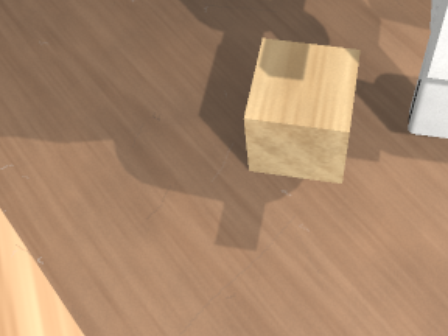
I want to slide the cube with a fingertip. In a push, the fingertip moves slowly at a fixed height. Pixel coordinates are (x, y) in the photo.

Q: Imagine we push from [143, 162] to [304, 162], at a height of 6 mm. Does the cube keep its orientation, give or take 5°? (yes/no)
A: no
